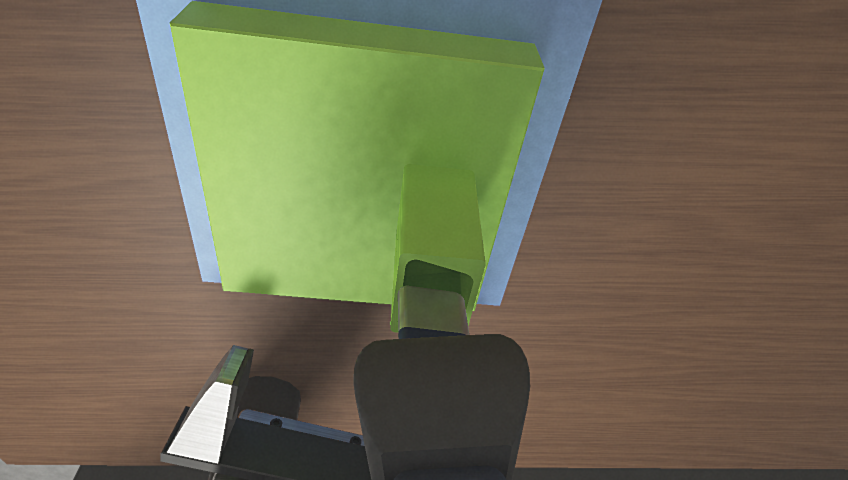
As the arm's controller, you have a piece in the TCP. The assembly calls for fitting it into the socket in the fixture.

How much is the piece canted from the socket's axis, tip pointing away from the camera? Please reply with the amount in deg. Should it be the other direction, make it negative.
+1
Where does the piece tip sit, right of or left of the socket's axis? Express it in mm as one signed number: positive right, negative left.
-1.0
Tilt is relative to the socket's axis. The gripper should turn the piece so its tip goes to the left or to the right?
So the tip goes to the right.
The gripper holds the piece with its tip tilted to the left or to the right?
The tip is tilted to the left.
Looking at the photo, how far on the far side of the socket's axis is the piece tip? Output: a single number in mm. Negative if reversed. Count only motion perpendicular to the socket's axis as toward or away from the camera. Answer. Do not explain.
+2.7
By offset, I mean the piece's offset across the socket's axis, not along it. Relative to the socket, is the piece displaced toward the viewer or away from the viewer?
Away from the viewer
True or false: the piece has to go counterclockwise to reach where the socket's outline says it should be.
False.
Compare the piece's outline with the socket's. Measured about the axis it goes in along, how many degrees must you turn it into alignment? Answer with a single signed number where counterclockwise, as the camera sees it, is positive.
-8 degrees
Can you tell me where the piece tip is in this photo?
(431,317)
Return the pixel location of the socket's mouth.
(435,298)
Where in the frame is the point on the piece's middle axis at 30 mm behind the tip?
(440,431)
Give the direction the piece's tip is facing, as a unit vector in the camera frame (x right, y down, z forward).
[-0.05, -0.66, 0.75]
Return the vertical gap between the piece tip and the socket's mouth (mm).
3.7 mm
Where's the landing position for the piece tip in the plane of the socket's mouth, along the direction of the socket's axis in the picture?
(431,305)
